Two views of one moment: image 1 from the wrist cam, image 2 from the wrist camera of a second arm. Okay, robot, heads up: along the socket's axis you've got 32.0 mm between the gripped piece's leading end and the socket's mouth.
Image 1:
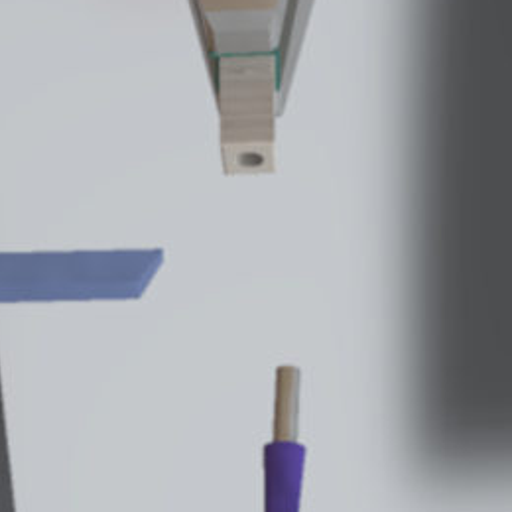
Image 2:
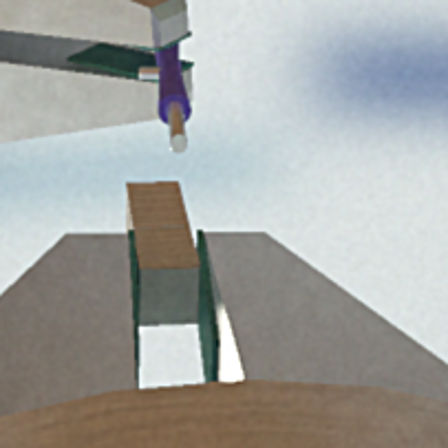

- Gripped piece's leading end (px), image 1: [288, 369]
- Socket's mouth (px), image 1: [249, 160]
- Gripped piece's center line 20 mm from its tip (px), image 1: [282, 496]
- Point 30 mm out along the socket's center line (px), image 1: [251, 333]
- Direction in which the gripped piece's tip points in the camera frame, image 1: [0.04, -0.96, 0.29]
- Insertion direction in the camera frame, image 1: [-0.03, -0.94, 0.34]
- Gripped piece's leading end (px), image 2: [179, 144]
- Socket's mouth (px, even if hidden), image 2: [151, 207]
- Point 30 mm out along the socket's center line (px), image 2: [134, 122]
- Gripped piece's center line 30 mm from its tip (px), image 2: [169, 69]
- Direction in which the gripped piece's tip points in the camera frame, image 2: [0.06, 0.50, -0.86]
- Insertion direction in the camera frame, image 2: [0.12, 0.44, -0.89]
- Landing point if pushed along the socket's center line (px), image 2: [204, 236]
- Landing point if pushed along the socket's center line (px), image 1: [283, 190]

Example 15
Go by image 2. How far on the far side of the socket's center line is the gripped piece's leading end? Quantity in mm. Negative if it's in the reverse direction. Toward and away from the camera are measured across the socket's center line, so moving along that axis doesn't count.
7

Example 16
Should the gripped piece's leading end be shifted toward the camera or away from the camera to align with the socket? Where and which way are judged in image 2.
Toward

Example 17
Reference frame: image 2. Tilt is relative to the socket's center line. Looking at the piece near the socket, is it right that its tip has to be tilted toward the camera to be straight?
Yes

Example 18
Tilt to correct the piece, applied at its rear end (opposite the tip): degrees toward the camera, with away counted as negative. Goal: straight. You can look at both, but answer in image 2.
-3.1°

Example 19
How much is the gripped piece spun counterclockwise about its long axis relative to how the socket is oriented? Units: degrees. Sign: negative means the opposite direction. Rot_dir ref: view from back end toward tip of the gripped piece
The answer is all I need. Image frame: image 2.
-0.7

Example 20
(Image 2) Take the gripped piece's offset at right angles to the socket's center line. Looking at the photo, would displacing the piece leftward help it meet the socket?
Yes

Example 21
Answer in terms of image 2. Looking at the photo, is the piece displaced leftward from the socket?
No

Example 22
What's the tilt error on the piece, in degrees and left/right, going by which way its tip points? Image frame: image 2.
3.7° left

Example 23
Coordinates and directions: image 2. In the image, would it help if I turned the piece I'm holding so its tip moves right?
Yes

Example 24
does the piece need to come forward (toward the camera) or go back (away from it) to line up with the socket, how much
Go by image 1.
forward, 7 mm

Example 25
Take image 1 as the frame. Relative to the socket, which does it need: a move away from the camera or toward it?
toward
